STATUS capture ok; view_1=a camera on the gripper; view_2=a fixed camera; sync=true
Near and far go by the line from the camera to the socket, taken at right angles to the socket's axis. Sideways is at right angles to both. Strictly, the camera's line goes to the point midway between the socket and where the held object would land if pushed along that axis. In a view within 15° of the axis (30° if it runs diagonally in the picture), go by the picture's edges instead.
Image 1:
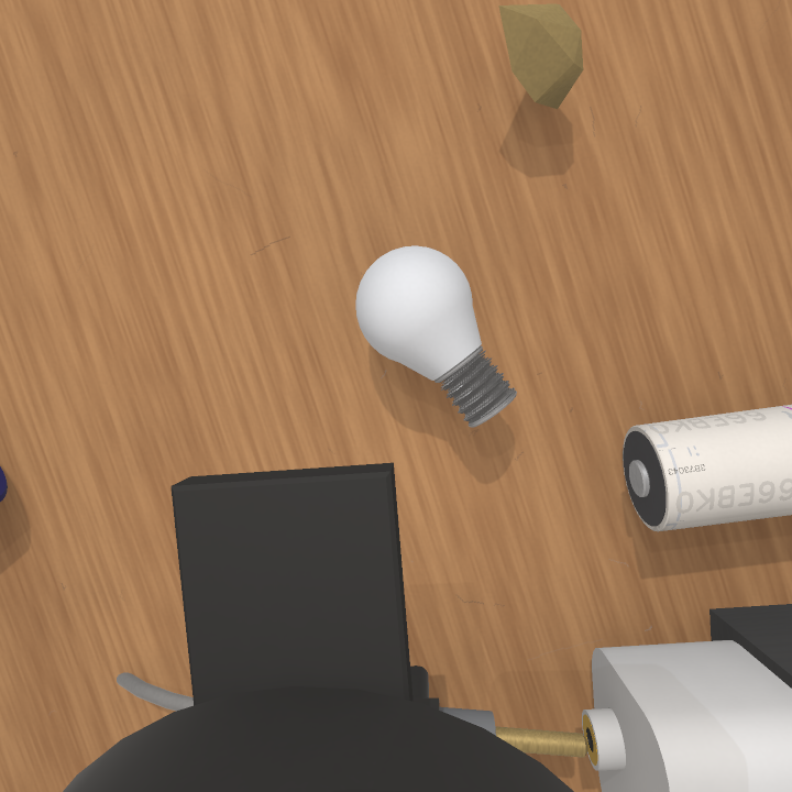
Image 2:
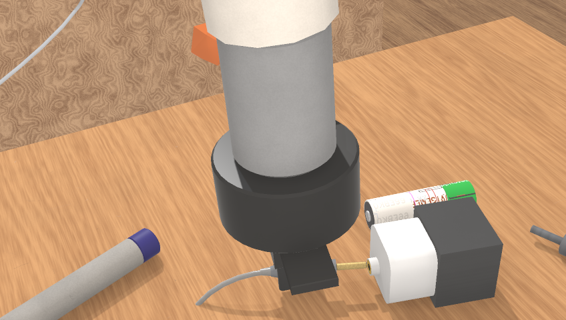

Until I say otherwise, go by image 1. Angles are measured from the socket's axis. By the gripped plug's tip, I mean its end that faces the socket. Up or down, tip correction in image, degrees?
Up 6°
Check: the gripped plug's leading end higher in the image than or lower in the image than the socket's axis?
lower
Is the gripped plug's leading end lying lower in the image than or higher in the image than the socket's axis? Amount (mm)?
1.0 mm lower
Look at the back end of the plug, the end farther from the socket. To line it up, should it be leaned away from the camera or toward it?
Away
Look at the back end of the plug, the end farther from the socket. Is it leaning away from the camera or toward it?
Toward it
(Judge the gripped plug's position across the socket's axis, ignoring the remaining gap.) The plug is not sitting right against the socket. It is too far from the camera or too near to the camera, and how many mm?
Too near to the camera, by 1.7 mm.
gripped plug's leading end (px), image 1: (585, 745)
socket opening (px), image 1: (590, 739)
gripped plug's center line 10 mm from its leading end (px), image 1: (533, 741)
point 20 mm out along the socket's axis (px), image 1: (487, 744)
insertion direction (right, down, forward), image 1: [1.00, -0.08, -0.04]
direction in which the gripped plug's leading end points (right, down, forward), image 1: [1.00, 0.06, -0.03]
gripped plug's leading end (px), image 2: (366, 264)
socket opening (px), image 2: (369, 267)
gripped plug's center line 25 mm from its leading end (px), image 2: (323, 267)
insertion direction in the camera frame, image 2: [0.98, -0.15, 0.13]
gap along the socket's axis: 1.5 mm
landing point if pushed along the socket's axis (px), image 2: (369, 264)
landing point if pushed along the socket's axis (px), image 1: (593, 745)
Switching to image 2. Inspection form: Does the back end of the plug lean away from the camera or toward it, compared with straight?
The back end leans 6° away from the camera.
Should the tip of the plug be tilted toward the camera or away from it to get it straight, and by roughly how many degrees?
Away from the camera, 6°
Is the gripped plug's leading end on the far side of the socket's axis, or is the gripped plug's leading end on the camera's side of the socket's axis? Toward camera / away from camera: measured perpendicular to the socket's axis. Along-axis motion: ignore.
camera's side
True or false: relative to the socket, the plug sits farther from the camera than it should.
False
